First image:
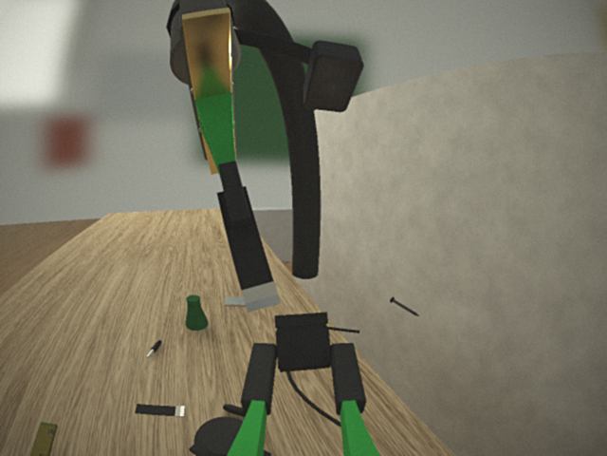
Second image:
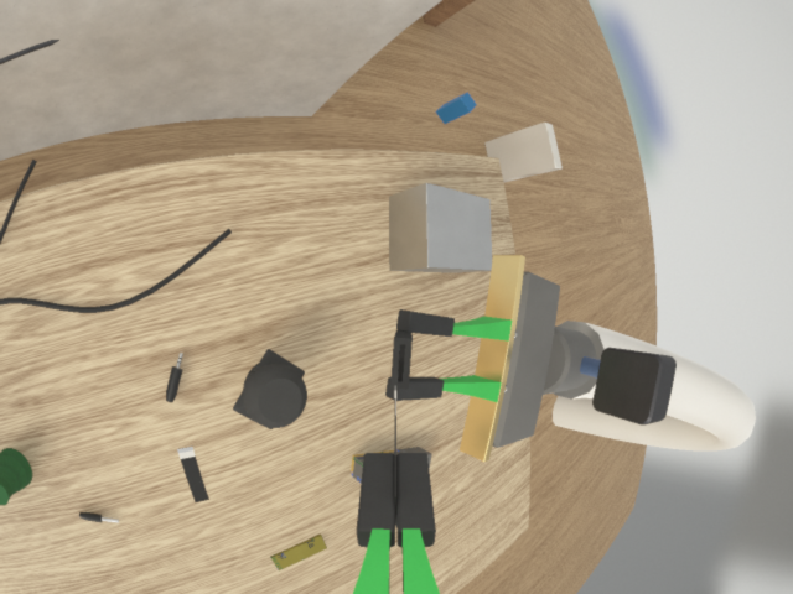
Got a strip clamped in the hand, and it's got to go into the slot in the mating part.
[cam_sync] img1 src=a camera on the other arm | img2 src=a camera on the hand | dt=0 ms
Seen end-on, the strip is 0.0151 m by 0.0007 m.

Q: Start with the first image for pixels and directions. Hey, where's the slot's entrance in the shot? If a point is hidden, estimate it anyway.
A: [300, 314]

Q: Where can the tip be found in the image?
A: [264, 307]

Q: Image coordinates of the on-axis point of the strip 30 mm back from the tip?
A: [245, 244]

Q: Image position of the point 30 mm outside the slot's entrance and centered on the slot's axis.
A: [295, 248]

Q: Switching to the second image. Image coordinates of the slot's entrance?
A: [401, 363]

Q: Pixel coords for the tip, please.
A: [395, 400]

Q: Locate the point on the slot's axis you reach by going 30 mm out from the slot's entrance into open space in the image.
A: [398, 383]

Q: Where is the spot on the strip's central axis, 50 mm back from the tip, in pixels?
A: [395, 489]

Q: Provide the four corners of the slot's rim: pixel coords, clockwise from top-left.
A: [400, 344], [405, 345], [402, 382], [397, 382]

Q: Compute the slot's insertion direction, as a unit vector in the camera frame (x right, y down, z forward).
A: [0.04, -0.04, 1.00]

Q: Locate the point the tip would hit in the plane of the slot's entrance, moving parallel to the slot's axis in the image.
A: [395, 397]

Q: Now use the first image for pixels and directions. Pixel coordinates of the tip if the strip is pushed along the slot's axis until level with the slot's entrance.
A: [264, 316]

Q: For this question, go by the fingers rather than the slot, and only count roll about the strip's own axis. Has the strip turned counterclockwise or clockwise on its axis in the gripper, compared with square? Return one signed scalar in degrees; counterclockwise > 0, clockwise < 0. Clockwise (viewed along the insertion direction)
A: 1

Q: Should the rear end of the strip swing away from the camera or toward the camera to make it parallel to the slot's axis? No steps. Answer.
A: Away

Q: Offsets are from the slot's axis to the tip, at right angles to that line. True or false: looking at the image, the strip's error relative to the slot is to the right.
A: False

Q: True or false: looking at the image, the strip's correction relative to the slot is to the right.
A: True

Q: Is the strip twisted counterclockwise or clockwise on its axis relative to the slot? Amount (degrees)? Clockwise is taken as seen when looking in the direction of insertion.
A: Counterclockwise, 4°

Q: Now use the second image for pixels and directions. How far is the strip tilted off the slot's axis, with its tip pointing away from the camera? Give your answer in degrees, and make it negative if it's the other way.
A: -14

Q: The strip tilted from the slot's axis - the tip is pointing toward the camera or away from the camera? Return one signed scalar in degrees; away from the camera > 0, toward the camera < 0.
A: -14
